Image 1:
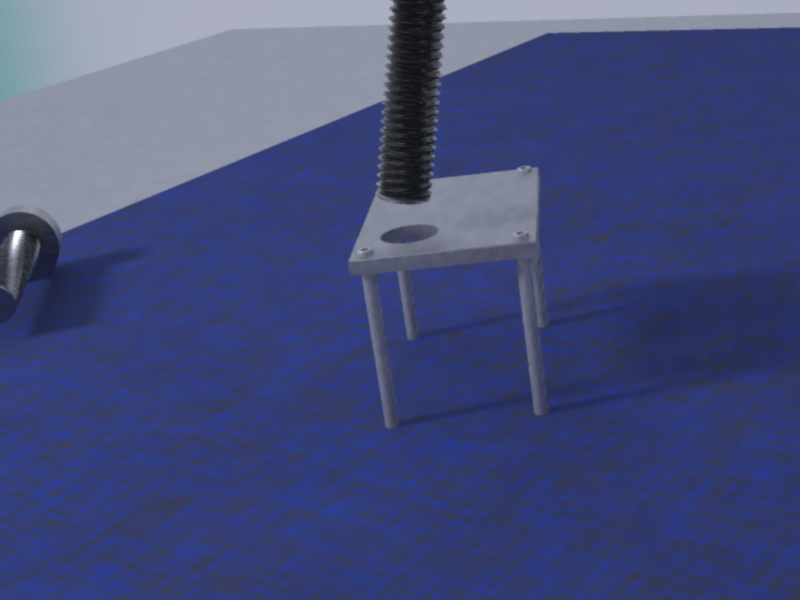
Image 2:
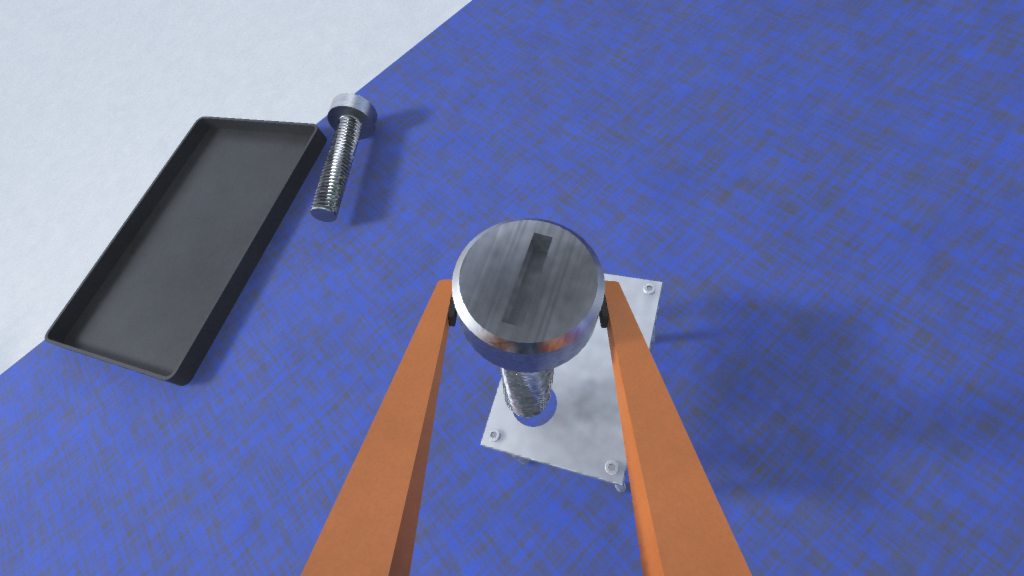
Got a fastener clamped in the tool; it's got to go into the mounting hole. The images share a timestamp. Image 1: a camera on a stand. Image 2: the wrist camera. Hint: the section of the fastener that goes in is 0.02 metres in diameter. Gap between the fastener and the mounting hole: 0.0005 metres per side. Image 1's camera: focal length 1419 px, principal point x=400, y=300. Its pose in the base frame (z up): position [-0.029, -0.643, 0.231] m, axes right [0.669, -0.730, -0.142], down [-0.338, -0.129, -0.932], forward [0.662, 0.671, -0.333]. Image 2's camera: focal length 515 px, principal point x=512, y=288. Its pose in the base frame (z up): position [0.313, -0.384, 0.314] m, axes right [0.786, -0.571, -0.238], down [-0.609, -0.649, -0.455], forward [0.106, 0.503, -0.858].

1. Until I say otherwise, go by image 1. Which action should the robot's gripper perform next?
Tilt the fastener's back end 12 deg left, pivoting on its leading end. Then push it straight in.
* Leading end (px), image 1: x=403, y=197
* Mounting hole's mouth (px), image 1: x=409, y=233
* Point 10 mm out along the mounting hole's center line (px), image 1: x=405, y=206
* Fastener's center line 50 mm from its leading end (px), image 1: x=414, y=54
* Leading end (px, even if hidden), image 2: x=527, y=395
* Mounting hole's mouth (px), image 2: x=534, y=403
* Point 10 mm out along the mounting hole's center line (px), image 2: x=529, y=397
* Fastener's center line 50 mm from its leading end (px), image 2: x=527, y=357
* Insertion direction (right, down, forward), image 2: [0.24, 0.46, 0.86]
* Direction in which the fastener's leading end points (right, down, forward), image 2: [0.02, 0.45, 0.89]
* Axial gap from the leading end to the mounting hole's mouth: 13 mm
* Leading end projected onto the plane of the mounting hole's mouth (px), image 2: x=533, y=403
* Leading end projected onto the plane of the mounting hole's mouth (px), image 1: x=408, y=233

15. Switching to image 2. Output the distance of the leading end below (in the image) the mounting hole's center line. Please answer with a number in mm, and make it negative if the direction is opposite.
0
